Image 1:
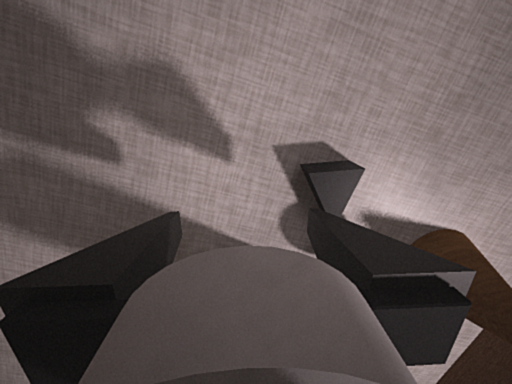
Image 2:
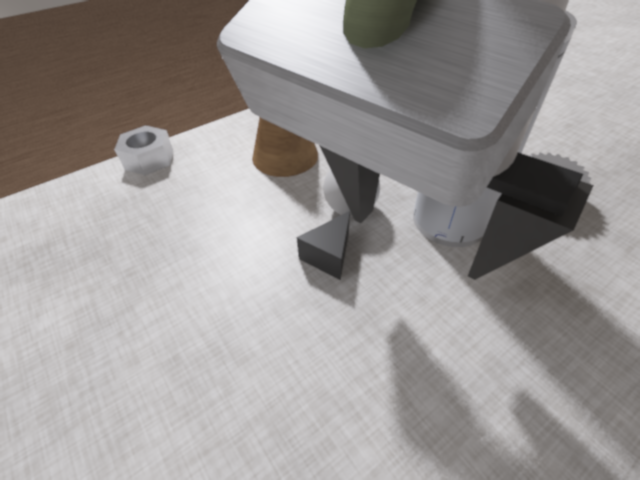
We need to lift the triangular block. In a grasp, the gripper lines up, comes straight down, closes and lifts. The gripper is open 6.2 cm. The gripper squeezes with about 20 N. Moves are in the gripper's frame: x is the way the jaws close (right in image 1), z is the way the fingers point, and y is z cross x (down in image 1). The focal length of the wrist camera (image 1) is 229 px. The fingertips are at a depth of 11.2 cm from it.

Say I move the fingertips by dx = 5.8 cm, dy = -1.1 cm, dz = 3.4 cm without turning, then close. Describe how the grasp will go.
It's held firmly, and lifts cleanly.

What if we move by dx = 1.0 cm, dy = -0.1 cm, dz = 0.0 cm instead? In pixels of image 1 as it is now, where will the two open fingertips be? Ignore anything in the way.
[202, 220] and [328, 217]
